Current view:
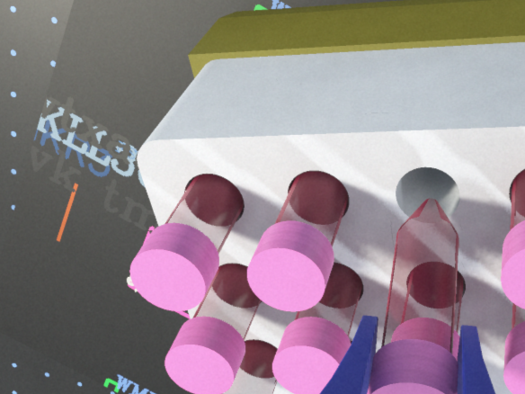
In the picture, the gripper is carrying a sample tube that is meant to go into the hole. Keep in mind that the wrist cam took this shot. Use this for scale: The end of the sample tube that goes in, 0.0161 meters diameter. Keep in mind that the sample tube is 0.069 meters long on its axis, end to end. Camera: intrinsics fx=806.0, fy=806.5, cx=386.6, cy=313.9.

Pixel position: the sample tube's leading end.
(431,204)
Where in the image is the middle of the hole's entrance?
(427,195)
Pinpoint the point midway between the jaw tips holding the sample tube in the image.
(418,337)
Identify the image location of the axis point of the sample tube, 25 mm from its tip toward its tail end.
(424,268)
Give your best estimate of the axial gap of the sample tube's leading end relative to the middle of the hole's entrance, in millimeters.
3.8
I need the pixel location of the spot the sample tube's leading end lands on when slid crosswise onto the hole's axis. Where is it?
(426,203)
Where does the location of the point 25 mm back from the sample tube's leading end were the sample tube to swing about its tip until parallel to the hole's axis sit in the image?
(420,258)
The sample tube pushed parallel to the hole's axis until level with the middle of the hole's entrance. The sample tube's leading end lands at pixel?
(432,196)
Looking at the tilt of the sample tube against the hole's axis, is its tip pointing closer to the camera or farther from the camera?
Closer
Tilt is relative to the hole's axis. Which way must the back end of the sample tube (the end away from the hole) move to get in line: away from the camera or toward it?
Toward it
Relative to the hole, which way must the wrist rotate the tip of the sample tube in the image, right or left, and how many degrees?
Right, 3 degrees
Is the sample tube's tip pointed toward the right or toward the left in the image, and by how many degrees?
Toward the left, 3°
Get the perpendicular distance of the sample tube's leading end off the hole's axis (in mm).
1.4
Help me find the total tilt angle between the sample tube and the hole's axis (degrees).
8
